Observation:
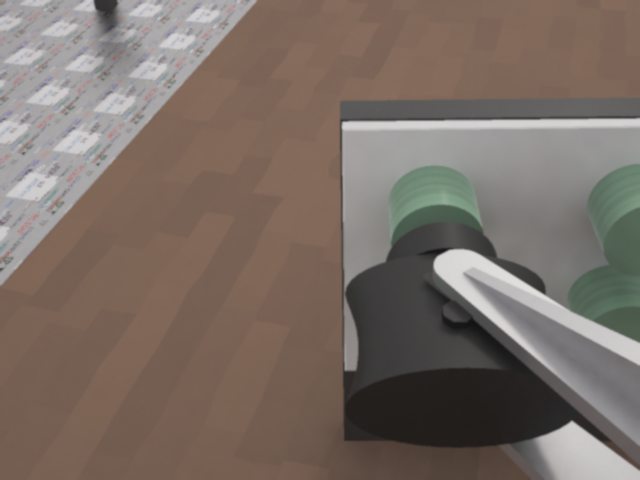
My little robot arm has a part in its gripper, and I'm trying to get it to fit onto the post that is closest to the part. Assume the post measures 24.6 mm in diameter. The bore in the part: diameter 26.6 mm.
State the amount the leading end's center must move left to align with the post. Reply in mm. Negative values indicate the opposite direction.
0.0
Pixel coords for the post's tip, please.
(437,242)
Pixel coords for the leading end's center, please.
(440,266)
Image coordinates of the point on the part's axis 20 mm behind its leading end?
(448,320)
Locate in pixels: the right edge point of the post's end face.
(484,235)
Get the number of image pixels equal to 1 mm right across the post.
3.8
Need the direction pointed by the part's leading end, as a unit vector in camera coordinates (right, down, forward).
[0.02, -0.61, 0.79]
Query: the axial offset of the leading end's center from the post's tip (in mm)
9.9 mm
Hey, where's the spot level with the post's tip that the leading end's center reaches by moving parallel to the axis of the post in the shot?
(437,242)
